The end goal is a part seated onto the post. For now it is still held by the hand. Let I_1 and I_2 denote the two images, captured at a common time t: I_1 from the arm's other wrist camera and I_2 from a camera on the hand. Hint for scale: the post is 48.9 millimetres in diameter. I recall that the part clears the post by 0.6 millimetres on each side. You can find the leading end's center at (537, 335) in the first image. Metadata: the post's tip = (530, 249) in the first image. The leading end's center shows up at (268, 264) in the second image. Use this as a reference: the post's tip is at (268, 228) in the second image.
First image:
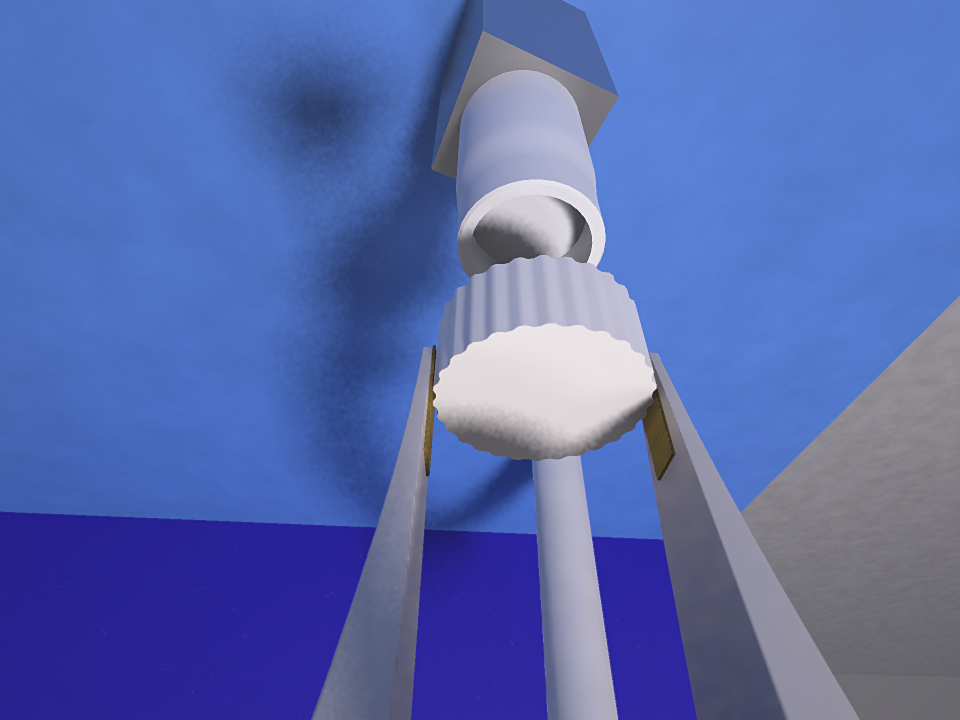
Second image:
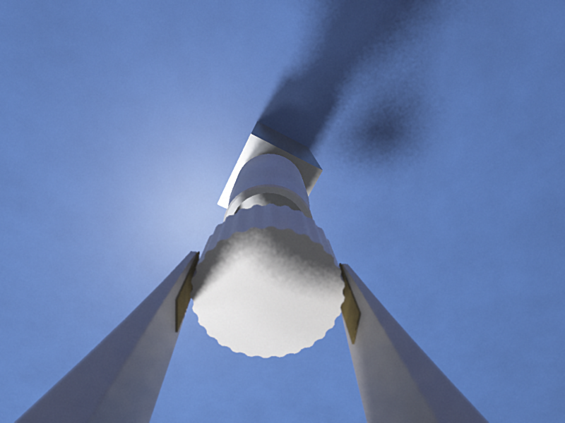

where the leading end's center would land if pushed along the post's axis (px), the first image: (529, 249)
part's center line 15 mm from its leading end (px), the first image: (540, 376)
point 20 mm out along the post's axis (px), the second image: (267, 244)
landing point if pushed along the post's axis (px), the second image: (269, 228)
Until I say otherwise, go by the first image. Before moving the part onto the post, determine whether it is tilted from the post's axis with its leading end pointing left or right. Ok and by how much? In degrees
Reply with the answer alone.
right, 0.2 deg
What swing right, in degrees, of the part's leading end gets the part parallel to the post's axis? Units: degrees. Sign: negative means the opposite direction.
-0.2
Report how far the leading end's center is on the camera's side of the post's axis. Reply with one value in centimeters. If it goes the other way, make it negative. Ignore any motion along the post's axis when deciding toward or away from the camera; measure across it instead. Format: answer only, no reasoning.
0.01
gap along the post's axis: 4.00 cm
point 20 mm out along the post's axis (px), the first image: (534, 289)
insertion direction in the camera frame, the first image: [0.00, -0.75, 0.66]
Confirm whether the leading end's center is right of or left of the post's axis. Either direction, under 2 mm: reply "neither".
neither
